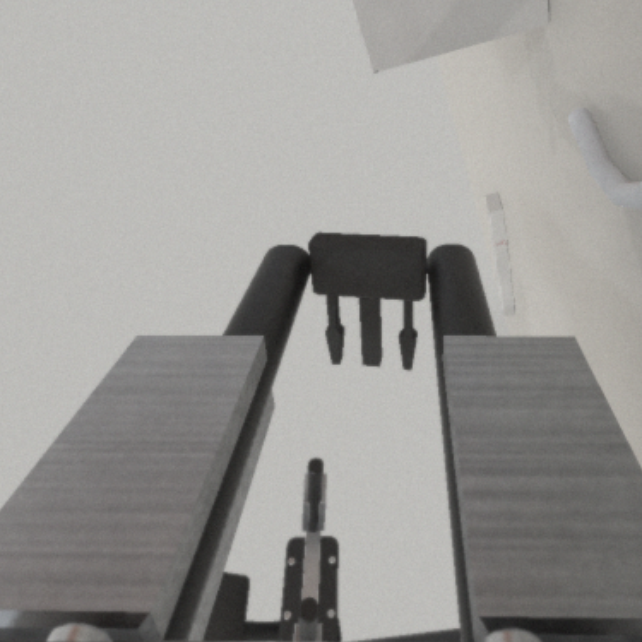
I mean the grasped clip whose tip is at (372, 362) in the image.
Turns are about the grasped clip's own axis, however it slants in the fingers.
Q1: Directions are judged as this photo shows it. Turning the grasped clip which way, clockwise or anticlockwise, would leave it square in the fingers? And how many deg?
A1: anticlockwise, 7°

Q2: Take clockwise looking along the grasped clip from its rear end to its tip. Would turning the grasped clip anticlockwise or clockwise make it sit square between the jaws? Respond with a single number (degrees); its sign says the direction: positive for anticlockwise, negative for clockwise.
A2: 7

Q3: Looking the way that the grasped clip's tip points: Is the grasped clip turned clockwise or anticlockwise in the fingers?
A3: clockwise

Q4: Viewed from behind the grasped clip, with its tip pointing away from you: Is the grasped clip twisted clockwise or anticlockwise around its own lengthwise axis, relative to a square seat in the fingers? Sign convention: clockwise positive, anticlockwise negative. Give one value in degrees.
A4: 7
